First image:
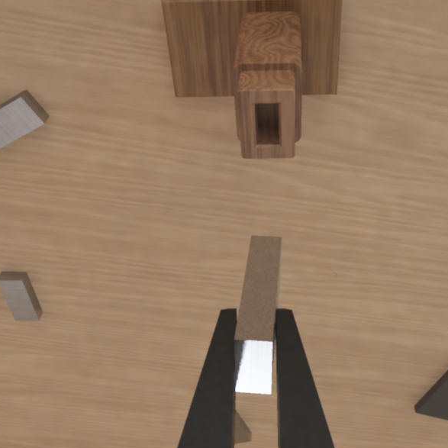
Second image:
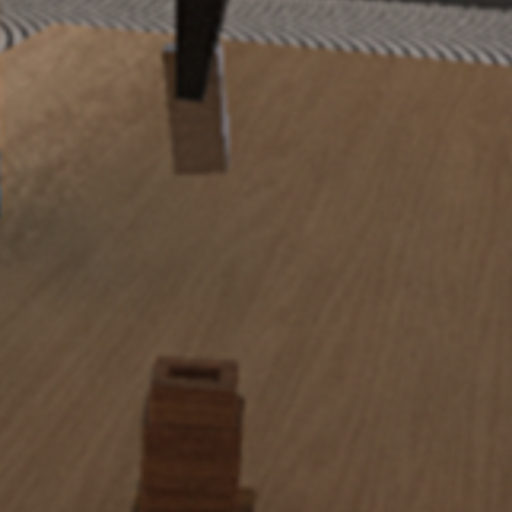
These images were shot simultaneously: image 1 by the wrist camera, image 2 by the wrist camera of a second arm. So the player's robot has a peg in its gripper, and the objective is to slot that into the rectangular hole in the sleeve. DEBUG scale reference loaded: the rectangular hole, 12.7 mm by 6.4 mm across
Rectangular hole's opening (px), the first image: [267, 126]
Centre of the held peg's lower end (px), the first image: [266, 260]
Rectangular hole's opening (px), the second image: [194, 371]
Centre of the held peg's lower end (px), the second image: [202, 169]
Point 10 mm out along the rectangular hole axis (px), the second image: [195, 336]
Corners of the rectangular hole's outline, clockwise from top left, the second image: [170, 364], [220, 366], [219, 379], [168, 376]
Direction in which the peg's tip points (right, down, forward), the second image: [0.08, 0.88, 0.46]
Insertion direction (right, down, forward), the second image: [-0.03, 0.90, 0.43]
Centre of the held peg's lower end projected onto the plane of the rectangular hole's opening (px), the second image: [196, 369]
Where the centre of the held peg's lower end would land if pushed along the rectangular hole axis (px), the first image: [271, 127]
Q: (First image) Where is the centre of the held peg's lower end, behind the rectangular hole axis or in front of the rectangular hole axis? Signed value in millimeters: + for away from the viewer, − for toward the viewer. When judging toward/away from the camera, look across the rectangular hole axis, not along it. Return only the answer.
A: +0.3
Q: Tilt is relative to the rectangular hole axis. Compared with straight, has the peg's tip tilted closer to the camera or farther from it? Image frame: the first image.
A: Farther from the camera.
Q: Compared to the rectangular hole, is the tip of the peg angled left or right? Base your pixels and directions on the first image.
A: Right.
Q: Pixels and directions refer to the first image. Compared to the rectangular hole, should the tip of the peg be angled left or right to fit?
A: Left.
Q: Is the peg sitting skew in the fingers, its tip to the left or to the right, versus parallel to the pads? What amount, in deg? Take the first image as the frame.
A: Right, 4.8°
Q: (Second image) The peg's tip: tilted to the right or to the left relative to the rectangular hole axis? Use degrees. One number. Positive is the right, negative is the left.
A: +6.3
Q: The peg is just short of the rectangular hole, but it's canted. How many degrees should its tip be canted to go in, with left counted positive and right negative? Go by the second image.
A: +6.3°
